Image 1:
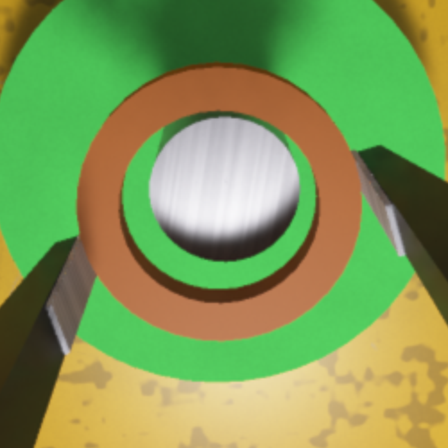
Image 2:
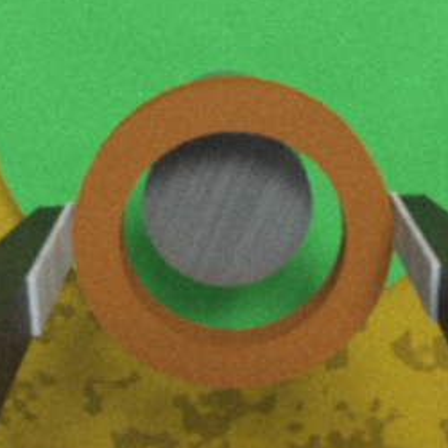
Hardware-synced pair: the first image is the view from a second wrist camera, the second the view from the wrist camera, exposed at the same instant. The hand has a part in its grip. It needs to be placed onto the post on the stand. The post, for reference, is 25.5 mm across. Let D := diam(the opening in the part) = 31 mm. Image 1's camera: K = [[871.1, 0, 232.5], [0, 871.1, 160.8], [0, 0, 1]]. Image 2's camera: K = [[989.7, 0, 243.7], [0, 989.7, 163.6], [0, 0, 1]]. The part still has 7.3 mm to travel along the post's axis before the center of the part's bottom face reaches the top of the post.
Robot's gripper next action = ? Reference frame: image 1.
It's lined up and straight, so guide it straight on.
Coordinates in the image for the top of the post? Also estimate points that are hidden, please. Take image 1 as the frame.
[224, 191]
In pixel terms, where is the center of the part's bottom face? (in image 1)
[219, 198]
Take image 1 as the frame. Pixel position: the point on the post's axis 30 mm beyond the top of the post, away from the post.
[227, 253]
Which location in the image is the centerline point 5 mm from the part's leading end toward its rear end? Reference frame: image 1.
[219, 207]
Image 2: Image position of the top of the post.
[227, 206]
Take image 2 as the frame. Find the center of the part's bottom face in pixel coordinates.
[232, 228]
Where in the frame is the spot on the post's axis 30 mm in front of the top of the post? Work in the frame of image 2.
[228, 278]
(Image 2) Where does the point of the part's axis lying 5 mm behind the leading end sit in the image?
[233, 240]
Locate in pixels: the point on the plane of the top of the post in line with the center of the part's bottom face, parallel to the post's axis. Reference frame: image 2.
[232, 213]
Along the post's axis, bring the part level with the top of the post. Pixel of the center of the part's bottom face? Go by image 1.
[219, 186]
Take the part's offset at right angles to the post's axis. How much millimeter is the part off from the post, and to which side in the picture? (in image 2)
0.7 mm to the right
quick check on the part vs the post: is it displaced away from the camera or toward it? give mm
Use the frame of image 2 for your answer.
away from the camera, 1.2 mm
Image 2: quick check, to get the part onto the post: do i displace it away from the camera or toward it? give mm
toward the camera, 1.2 mm
